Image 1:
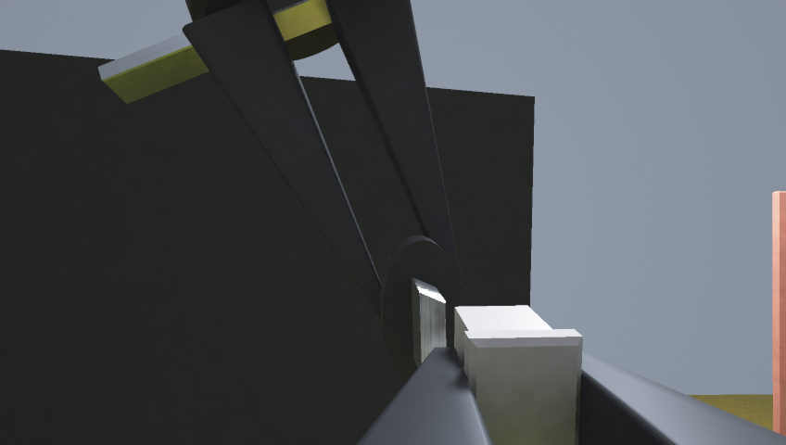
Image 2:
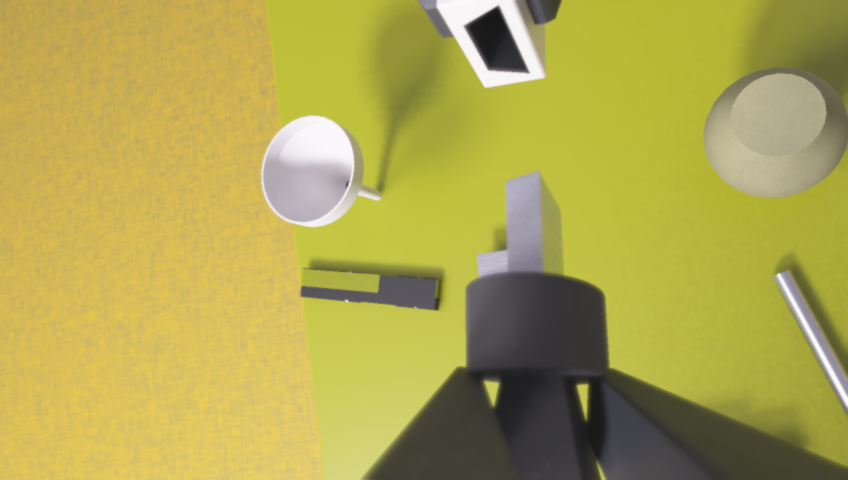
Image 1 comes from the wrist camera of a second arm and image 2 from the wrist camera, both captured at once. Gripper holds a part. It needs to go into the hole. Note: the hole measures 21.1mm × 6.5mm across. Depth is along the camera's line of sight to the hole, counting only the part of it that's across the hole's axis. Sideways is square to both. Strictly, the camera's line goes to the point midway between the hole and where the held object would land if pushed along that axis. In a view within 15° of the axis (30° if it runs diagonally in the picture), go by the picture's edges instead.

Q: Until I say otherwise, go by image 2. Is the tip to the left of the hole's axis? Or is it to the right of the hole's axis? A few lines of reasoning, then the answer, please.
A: Tip at (533, 192), hole at (495, 45)
Gap along the axis ≈ 29.4 mm
Pushed straight in, it lands at (530, 39)
Its miss has a component of 34.9 px right
Scale that way ≈ 5.59 px/mm
Offset = 34.9 / 5.59 = 6.2 mm
=> right

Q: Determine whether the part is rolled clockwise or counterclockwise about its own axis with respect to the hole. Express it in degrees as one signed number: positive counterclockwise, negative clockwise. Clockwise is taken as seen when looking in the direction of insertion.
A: -1

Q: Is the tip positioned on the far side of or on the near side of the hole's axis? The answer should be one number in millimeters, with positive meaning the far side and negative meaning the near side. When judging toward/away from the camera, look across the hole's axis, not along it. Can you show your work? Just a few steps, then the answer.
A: Image 2: tip at (533, 192), hole at (495, 45)
Image 1: tip at (433, 334), hole at (489, 383)
Let g be the gap along the axis, d the offset away from image 2's camera, and s the offset to the right in image 2
s ≈ 6.2 mm
In image 2 it looks 23.6 mm out along the axis: 0.83 g + 0.55 d - 0.02 s = 23.6
In image 1 it looks 14.7 mm out along the axis: 0.41 g - 0.89 d + 0.22 s = 14.7
Solving: g = 29.5 mm, d = -1.4 mm
=> -1.4

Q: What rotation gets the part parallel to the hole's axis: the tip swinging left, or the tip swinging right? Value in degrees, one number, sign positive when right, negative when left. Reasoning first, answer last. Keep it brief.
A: Tip at (533, 192)
30 mm back along its center line: (539, 376)
If it were straight, that would be at (535, 375)
The difference has a component of 4.1 px right
At about 6.61 px/mm, that's 4.1 / 6.61 = 0.6 mm
Its rear end leans asin(0.6 / 30) = 1° that way, so its tip points left
=> 1

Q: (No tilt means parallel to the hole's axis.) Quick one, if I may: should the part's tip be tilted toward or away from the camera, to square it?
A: Away
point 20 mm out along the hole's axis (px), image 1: (469, 347)
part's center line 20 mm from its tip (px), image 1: (423, 313)
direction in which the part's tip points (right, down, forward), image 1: [0.06, 0.08, -0.99]
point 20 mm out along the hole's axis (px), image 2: (495, 145)
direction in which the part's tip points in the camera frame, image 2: [0.01, -0.96, 0.27]
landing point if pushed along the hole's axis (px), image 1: (452, 384)

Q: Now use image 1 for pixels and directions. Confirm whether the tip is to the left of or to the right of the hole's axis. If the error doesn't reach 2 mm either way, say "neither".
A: left

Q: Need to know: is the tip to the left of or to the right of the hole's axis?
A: left

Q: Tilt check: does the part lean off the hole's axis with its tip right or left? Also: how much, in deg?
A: 2° right

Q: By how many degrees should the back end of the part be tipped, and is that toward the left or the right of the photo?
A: 2°, toward the right.
